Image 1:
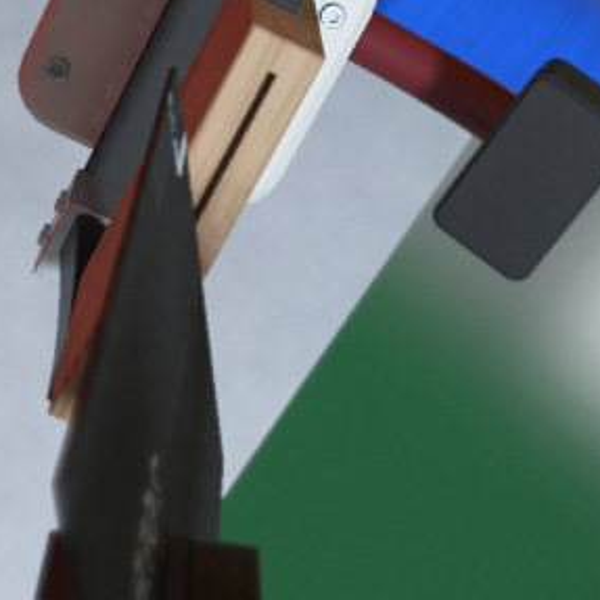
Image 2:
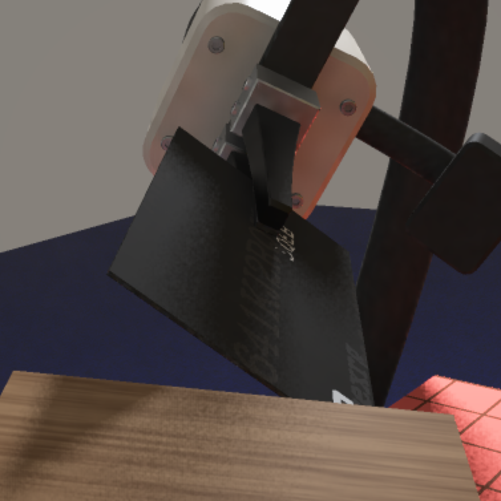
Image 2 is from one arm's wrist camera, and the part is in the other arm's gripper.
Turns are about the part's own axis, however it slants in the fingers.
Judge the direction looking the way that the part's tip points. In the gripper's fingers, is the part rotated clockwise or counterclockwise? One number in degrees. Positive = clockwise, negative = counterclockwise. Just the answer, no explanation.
-11

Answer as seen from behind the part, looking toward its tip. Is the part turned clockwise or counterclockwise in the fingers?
Counterclockwise

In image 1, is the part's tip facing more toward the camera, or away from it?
Away

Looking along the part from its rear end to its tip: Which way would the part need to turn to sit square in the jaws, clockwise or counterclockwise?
Clockwise

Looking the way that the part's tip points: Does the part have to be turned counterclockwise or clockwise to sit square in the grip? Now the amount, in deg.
Clockwise, 11°
